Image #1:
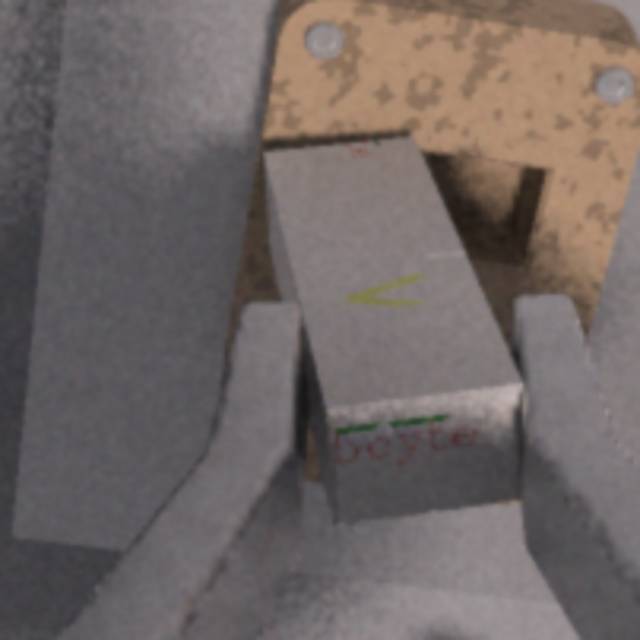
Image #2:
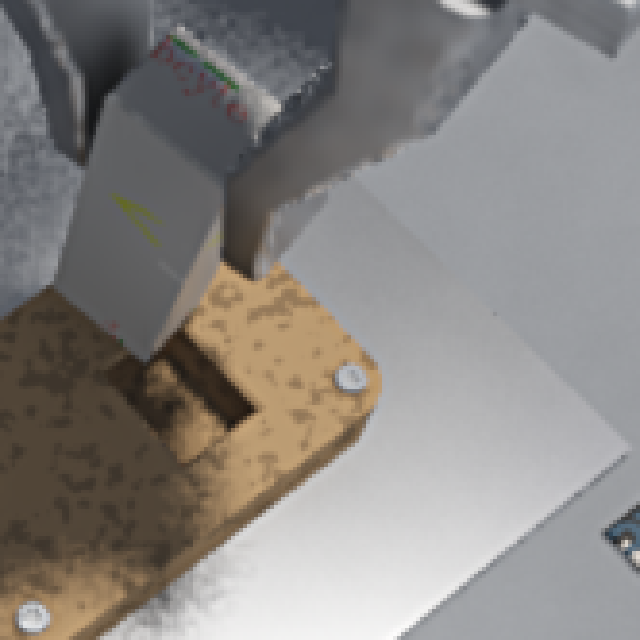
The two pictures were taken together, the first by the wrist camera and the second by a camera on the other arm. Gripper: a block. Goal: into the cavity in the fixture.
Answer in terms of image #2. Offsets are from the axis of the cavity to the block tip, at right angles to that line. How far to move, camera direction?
12.9 mm toward the camera.

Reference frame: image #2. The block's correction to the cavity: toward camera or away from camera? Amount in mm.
Toward camera, 12.9 mm.

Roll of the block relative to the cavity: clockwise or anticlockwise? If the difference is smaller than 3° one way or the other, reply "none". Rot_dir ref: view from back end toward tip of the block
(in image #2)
anticlockwise

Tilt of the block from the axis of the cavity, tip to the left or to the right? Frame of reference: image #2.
left

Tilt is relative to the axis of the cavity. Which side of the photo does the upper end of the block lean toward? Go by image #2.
The right.

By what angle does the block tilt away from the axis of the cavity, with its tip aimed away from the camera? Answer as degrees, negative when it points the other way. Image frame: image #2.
4

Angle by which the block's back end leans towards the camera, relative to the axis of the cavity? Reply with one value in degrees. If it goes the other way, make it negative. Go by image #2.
4
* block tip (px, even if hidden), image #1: (340, 191)
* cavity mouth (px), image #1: (461, 210)
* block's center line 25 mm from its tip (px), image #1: (373, 291)
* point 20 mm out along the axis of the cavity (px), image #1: (472, 291)
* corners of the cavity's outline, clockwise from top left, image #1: (396, 149), (548, 172), (524, 269), (376, 248)
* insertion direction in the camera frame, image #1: [-0.02, -0.43, 0.90]
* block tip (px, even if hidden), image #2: (125, 295)
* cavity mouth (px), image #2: (179, 389)
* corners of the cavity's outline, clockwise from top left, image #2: (101, 370), (175, 317), (259, 407), (184, 463)
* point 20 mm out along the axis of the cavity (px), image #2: (191, 328)
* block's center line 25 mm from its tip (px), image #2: (155, 223)
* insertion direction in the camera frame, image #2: [0.04, 0.36, 0.93]
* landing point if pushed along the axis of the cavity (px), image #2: (124, 307)
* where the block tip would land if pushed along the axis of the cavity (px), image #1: (340, 177)

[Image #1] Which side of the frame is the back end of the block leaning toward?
Right
